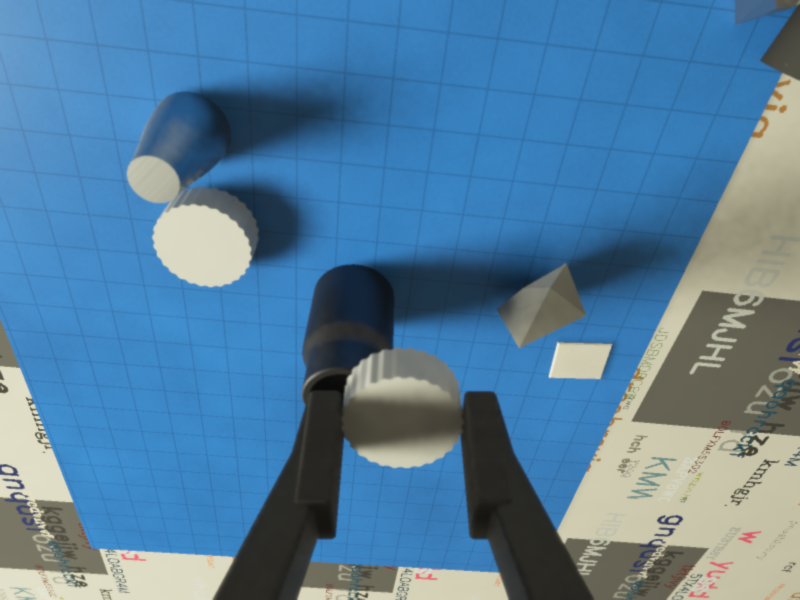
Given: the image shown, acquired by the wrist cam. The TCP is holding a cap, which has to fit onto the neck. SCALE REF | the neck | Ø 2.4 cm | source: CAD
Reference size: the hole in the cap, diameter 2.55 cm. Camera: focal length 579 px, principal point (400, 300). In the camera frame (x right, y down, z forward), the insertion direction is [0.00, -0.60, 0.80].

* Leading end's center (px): (402, 393)
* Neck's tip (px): (343, 398)
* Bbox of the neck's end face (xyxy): [303, 369, 382, 424]
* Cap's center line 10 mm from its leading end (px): (402, 420)
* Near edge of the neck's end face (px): (343, 369)
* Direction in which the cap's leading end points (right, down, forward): [0.01, -0.52, 0.86]
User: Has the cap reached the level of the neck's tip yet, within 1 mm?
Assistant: No
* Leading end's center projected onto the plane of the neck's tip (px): (402, 368)
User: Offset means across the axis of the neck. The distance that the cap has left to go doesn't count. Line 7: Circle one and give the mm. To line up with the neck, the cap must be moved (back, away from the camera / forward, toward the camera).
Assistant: Back, away from the camera, 13.3 mm
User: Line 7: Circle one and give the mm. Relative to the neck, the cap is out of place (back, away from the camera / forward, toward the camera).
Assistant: Forward, toward the camera, 13.3 mm
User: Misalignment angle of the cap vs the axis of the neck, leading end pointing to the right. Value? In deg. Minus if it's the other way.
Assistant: 1
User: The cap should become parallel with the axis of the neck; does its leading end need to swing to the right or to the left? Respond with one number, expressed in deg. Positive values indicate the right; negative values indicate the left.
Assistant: -1
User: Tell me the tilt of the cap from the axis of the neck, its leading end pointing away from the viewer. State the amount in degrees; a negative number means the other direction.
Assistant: 6
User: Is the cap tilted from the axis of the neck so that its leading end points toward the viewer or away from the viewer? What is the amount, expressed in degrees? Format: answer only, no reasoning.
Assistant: 6 degrees away
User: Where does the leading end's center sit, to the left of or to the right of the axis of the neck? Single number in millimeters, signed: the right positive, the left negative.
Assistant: 16.3
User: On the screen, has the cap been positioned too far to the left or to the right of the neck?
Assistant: It has been positioned too far to the right.
